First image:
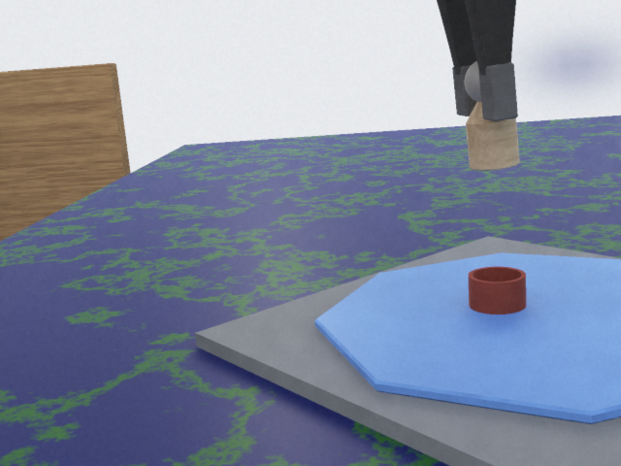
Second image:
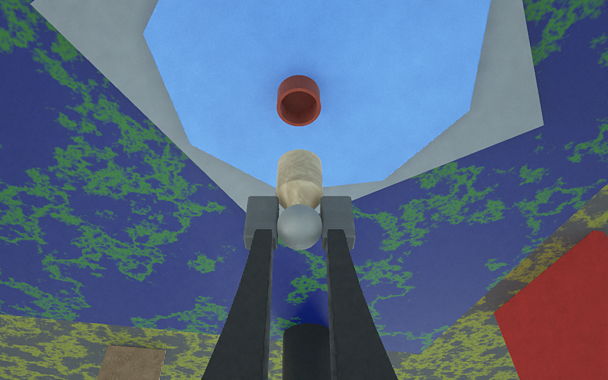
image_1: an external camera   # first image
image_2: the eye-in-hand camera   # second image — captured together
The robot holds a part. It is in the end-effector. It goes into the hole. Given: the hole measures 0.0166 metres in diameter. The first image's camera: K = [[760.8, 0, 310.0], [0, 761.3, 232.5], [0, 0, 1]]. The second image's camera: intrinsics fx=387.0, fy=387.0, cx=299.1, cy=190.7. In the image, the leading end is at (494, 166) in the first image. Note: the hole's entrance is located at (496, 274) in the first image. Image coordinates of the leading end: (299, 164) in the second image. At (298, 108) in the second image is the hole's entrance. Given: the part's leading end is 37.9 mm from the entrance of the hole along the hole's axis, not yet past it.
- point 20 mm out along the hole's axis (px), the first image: (495, 218)
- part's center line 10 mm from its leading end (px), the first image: (492, 136)
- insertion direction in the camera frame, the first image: [0.08, 0.97, 0.23]
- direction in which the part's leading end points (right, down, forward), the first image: [0.14, 0.96, 0.23]
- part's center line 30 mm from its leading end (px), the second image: (299, 231)
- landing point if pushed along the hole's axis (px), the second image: (298, 108)
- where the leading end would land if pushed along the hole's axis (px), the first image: (496, 274)

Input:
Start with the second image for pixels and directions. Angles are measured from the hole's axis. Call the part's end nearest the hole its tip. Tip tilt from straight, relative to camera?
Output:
4° toward the camera.

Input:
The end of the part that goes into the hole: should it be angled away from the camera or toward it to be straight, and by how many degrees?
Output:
Away from the camera, 4°

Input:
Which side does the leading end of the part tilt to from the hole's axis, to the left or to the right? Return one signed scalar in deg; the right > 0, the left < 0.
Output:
1
